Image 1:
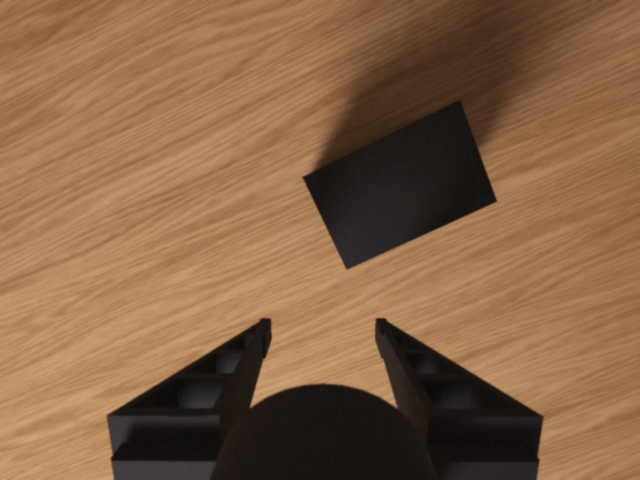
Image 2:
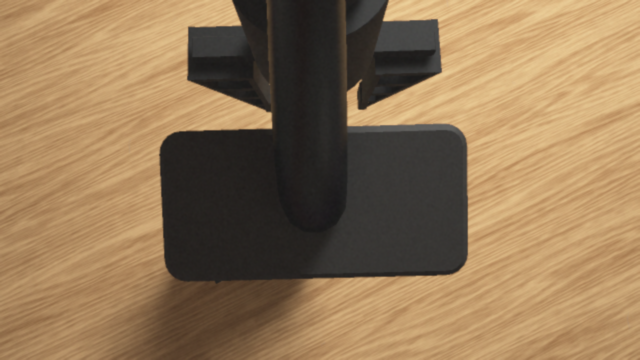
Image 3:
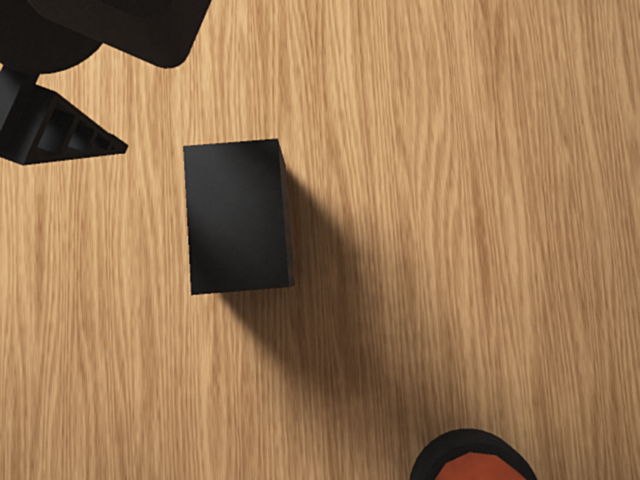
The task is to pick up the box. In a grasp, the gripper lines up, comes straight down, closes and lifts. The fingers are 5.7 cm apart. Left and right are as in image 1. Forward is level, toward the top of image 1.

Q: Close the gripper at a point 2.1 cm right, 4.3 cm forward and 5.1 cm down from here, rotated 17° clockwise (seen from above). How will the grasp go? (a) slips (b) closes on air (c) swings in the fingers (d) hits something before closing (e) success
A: a
